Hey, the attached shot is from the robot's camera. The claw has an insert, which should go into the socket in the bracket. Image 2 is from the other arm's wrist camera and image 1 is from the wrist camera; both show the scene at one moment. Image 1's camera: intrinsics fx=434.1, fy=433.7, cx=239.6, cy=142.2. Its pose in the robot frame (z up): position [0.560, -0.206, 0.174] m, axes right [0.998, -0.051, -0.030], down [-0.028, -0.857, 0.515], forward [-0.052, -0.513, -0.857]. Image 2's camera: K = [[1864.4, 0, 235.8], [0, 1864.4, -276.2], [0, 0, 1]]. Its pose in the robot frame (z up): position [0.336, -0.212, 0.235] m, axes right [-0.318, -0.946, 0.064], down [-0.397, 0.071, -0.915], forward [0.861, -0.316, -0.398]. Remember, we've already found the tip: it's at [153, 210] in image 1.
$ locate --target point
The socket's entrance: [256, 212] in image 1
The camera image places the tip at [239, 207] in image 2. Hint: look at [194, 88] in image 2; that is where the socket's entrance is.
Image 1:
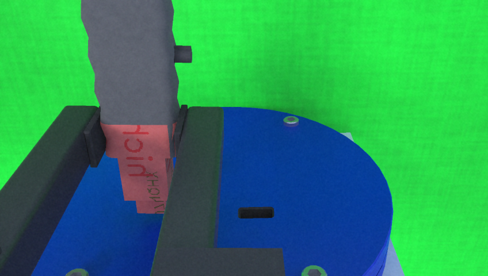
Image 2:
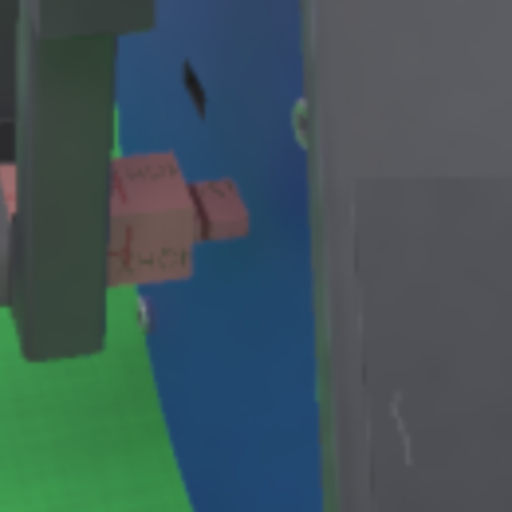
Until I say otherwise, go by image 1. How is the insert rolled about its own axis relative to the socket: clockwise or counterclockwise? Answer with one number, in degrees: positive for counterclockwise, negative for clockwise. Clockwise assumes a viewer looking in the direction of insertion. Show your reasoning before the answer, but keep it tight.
Across its tip, its midline runs from [139, 210] to [167, 210]
Matched to the socket, that would run from [139, 209] to [167, 210]
So it's rolled about 2° counterclockwise
Answer: 2
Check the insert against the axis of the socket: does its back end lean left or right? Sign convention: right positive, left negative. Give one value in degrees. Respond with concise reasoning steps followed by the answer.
Tip at [153, 210]
50 mm back along its center line: [132, 46]
If it were straight, that would be at [120, 46]
The difference has a component of 12.4 px right
At about 4.31 px/mm, that's 12.4 / 4.31 = 2.9 mm
Its back end leans asin(2.9 / 50) = 3° that way, so its tip points left
Answer: 3
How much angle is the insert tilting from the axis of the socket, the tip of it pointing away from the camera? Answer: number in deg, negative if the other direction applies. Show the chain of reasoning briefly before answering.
If it were straight, the insert would be seen about 52° from end-on
It's seen about 51° from end-on
Its back end leans 52 - 51 = 1° closer to the camera, so its tip points farther from the camera
Answer: 1
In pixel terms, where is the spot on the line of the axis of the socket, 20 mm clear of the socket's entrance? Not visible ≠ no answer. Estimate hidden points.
[253, 156]
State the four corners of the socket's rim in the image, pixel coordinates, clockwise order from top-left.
[239, 208], [272, 207], [272, 216], [239, 217]
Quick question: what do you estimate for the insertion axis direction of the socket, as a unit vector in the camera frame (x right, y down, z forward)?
[0.05, 0.86, 0.51]
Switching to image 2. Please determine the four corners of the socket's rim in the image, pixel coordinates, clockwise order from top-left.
[185, 58], [205, 95], [203, 119], [183, 82]
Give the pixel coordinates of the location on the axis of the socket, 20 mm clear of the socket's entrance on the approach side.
[64, 106]
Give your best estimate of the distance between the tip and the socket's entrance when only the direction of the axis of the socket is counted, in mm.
3.2 mm
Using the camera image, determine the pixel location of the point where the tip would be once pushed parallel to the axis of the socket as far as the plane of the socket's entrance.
[261, 203]
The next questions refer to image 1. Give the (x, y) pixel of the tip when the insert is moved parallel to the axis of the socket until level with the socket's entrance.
[154, 218]
